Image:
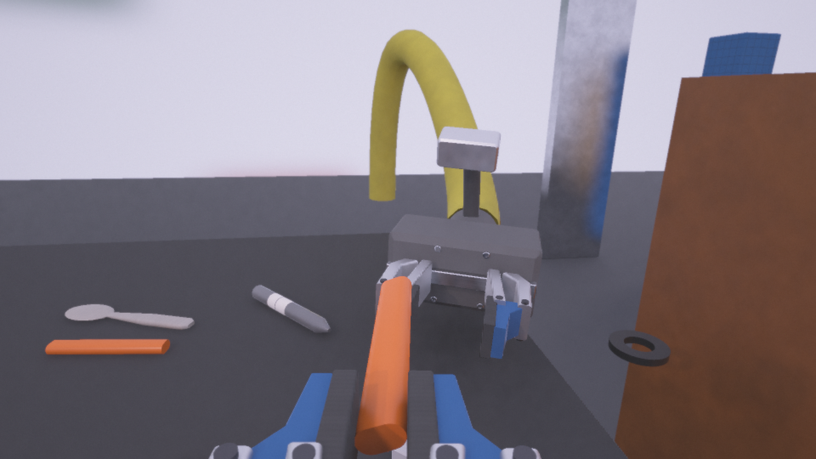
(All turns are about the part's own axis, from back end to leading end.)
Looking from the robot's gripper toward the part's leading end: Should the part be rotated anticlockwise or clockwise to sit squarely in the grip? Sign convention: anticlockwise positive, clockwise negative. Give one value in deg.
-20
